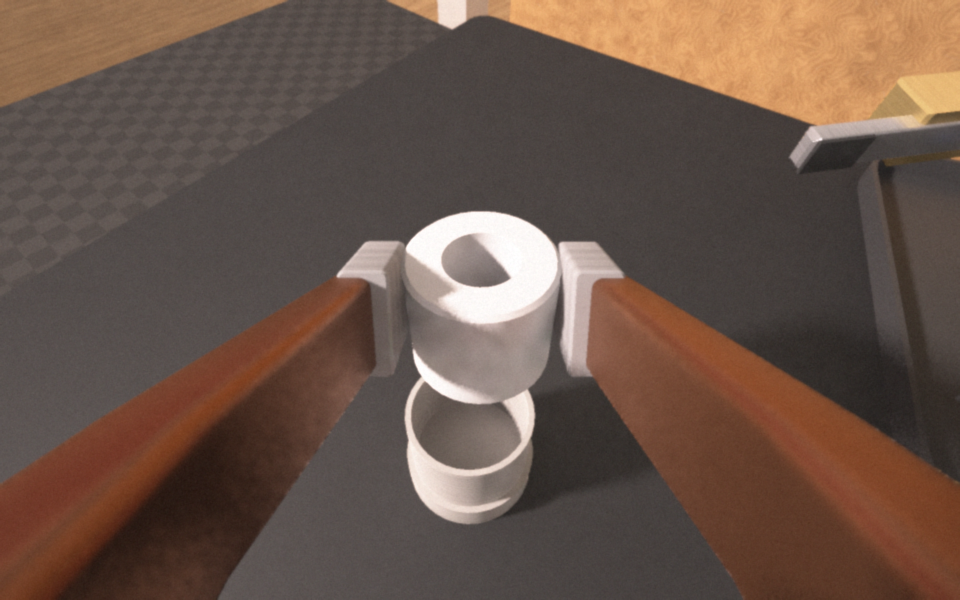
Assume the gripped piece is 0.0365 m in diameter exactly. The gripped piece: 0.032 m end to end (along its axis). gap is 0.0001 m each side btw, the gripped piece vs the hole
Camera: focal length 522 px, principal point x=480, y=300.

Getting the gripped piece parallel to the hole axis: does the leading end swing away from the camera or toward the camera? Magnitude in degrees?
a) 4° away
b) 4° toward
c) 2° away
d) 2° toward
a

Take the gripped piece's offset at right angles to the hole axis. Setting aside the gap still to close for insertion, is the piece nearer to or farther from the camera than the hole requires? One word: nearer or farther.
farther

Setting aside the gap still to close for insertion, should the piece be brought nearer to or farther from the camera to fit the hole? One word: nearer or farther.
nearer
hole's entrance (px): x=469, y=411
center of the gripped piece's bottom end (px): x=481, y=345
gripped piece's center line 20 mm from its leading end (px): x=481, y=294
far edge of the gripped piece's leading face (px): x=481, y=296
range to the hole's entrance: 16.6 cm
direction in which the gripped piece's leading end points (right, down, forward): [0.00, 0.68, 0.73]
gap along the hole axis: 30.5 mm
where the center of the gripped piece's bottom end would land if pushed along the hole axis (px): x=479, y=398
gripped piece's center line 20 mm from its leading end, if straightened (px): x=482, y=299
